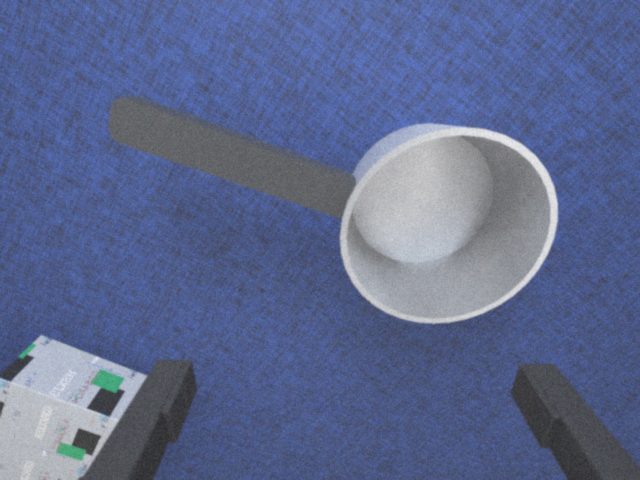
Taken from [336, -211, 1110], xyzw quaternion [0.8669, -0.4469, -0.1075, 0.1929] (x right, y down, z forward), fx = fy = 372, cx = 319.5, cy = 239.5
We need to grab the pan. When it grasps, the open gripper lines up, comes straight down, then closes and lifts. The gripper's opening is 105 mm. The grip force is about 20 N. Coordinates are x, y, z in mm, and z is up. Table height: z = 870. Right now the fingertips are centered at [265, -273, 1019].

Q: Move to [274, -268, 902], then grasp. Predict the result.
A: It's held firmly, and lifts cleanly.

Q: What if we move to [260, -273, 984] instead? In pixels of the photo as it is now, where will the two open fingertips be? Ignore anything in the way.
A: [215, 320] and [467, 322]

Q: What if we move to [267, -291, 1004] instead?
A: [253, 363] and [533, 366]
